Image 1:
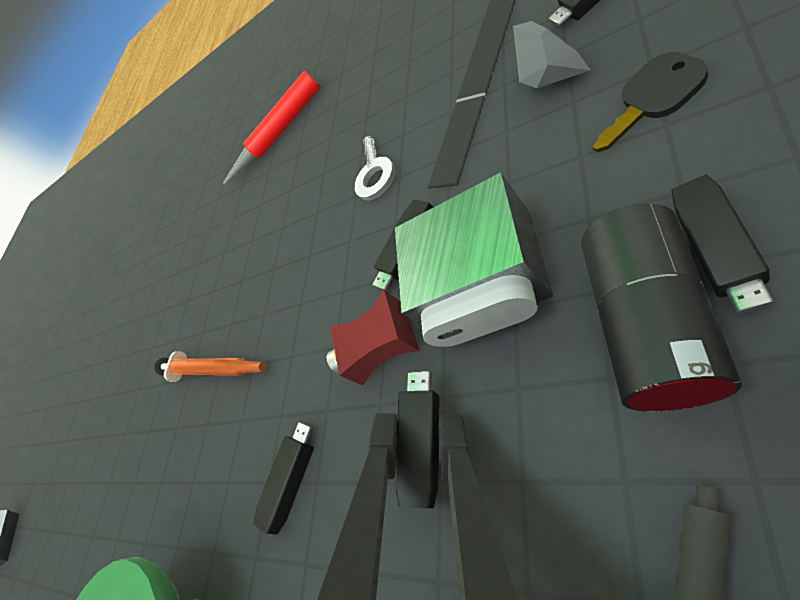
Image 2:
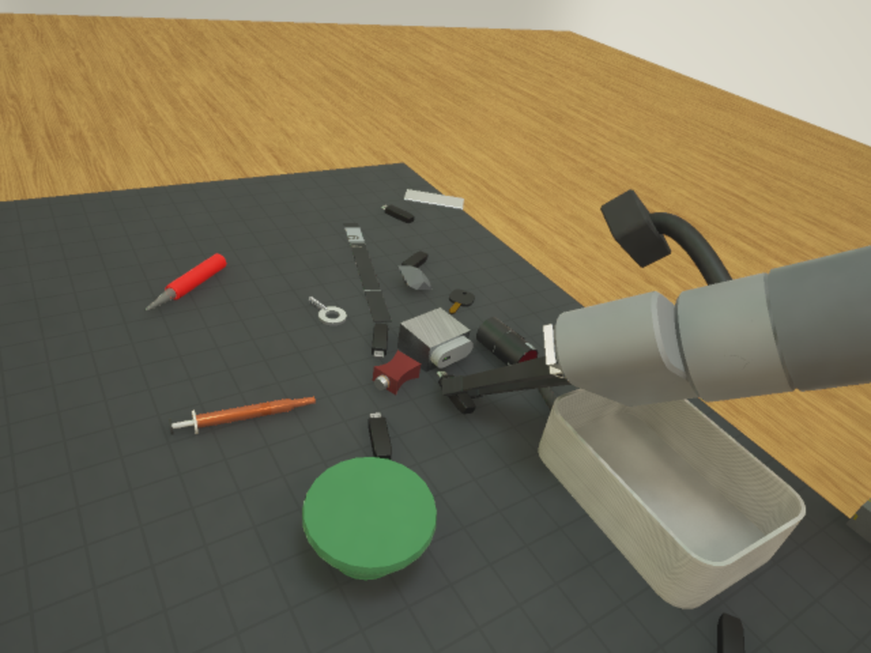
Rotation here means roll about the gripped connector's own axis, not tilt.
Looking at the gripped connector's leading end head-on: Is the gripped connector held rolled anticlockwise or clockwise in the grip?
Clockwise
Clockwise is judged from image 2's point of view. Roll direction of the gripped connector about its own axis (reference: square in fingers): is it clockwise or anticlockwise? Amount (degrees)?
17.7° anticlockwise
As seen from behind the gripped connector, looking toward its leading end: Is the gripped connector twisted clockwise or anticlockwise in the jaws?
Anticlockwise
